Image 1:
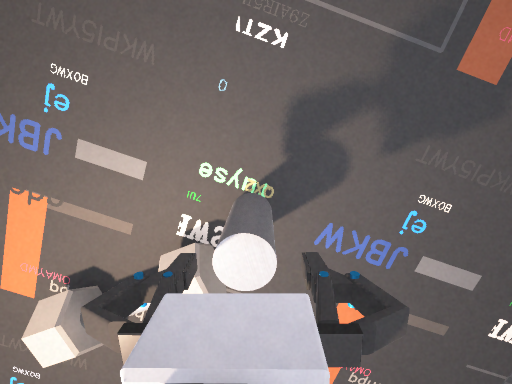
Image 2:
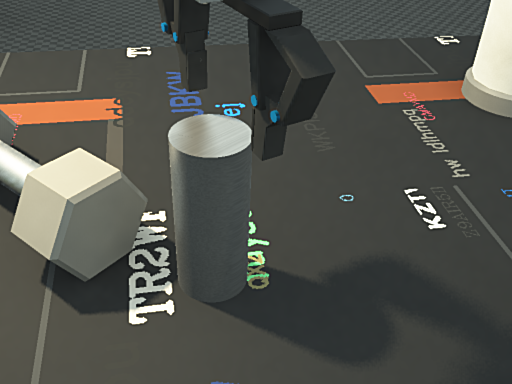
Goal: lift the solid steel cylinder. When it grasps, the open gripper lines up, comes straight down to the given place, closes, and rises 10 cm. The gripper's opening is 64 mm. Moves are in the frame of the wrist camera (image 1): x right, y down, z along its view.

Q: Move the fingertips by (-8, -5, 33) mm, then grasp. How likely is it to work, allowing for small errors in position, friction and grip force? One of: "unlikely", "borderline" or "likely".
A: likely

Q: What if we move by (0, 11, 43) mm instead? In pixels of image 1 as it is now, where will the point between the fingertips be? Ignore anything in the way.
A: (250, 259)

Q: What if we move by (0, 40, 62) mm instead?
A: (250, 287)

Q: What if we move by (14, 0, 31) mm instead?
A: (269, 249)

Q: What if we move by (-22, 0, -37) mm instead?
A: (200, 281)

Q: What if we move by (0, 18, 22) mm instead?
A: (249, 278)

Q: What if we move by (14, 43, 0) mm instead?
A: (271, 329)

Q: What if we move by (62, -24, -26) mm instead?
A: (369, 226)

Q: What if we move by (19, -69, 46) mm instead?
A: (274, 158)
